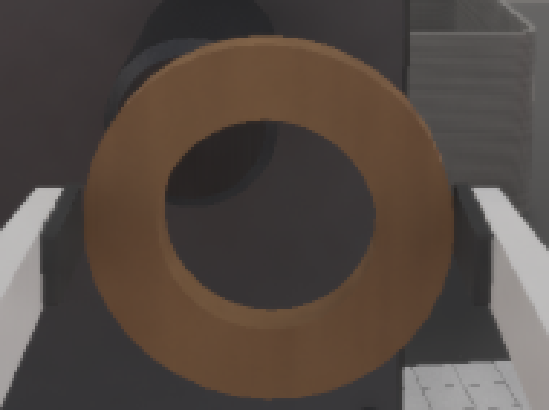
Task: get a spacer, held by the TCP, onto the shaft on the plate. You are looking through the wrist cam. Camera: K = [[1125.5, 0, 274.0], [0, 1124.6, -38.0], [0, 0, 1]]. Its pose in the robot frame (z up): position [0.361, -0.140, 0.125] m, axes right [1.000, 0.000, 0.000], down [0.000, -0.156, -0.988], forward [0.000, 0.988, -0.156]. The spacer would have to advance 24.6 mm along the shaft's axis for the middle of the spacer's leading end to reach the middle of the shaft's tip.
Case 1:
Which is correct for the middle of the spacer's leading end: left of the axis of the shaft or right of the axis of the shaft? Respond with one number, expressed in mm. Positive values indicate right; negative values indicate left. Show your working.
Leading end at x=269, y=210, shaft at x=190, y=127
Gap along the axis ≈ 24.6 mm
Pushed straight on, it lands at x=270, y=146
Its miss has a component of 81.2 px right
Scale that way ≈ 6.94 px/mm
Offset = 81.2 / 6.94 = 11.7 mm
So: 11.7
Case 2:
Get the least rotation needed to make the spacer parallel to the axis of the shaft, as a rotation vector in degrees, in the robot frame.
[0, 0, 3]
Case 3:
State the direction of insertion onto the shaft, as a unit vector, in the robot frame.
[0.00, 1.00, 0.00]
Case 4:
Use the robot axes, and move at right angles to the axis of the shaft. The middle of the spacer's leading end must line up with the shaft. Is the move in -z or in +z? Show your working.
Move right ≈ -11.7 mm, along [0.99, 0.00, -0.13]
Move away from the camera ≈ -1.4 mm, along [-0.13, 0.00, -0.99]
z: -11.7 × -0.13 + -1.4 × -0.99 = 2.9 mm
So: +z
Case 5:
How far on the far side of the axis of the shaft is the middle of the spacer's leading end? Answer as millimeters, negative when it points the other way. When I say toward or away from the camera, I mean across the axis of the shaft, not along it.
1.4
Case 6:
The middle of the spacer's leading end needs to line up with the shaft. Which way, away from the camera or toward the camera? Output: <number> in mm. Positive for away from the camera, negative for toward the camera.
-1.4
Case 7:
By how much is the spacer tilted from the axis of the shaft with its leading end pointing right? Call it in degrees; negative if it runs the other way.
3
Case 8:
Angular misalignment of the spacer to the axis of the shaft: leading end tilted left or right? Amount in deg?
Right, 3°
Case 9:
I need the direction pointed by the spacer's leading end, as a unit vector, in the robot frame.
[0.06, 1.00, 0.00]
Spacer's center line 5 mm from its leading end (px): x=266, y=226
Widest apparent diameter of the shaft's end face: 149 px
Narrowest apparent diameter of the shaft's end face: 143 px
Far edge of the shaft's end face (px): x=182, y=198
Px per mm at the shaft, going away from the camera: 6.7
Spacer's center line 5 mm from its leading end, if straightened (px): x=269, y=226
